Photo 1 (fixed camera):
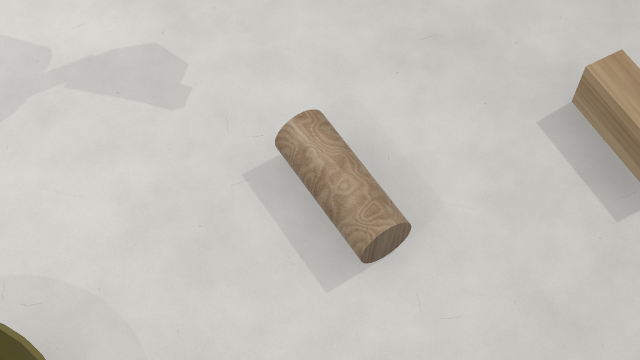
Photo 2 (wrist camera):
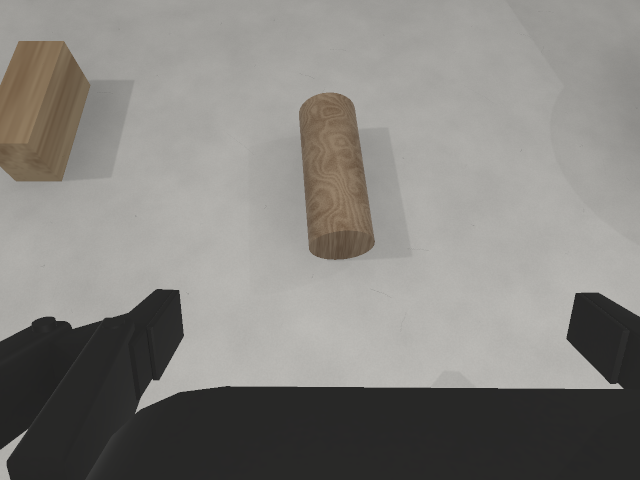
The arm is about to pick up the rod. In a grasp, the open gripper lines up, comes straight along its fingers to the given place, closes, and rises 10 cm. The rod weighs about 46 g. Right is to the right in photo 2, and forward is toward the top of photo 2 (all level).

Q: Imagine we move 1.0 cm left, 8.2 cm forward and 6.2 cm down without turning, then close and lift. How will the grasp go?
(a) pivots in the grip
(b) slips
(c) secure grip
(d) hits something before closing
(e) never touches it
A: e

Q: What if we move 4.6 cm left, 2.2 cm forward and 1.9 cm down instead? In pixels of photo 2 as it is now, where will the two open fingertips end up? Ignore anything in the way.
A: (69, 264) and (387, 267)

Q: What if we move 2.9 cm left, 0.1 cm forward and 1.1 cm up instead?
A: (55, 293) and (476, 296)

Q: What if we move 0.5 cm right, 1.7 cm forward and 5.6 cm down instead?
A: (237, 315) and (501, 317)

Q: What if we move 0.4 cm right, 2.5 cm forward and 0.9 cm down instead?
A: (212, 244) and (547, 247)
